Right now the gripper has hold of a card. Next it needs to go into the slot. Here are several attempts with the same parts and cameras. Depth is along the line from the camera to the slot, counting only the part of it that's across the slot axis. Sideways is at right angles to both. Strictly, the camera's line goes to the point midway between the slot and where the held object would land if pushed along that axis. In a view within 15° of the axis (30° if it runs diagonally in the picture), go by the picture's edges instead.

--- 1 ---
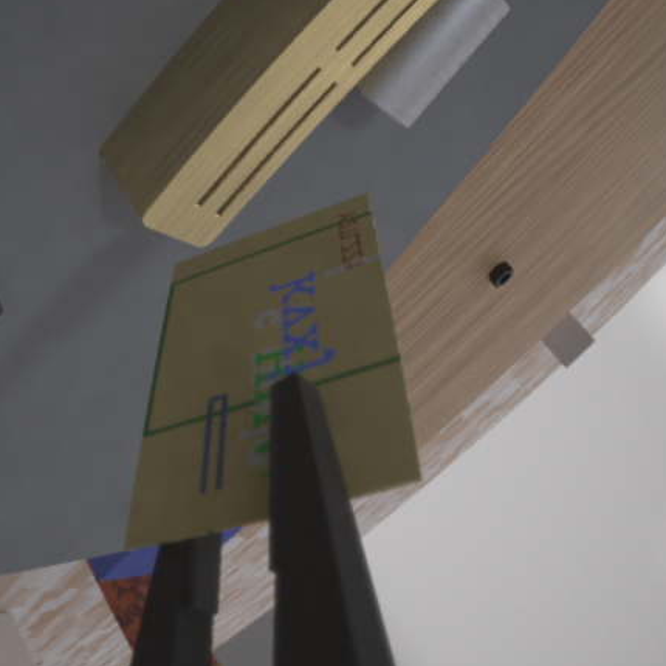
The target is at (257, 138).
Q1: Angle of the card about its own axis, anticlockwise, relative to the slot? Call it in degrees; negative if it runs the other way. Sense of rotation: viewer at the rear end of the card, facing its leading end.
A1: -20

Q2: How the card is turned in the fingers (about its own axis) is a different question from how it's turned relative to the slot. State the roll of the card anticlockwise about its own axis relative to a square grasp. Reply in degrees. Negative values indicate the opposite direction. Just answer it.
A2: -20

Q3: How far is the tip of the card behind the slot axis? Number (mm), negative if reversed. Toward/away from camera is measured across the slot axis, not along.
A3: -9.9
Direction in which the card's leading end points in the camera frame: [0.00, -0.68, 0.73]

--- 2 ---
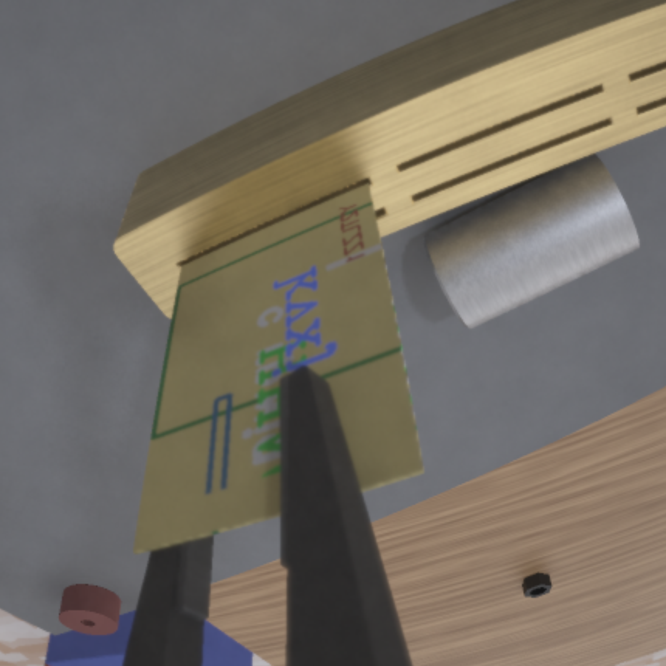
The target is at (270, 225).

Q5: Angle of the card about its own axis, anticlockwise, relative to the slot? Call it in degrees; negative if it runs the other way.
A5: 0

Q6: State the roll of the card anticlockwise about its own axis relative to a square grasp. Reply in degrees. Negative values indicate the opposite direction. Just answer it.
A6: -15

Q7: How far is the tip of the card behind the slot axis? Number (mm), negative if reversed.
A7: 0.3
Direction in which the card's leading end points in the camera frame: [0.00, -0.69, 0.73]
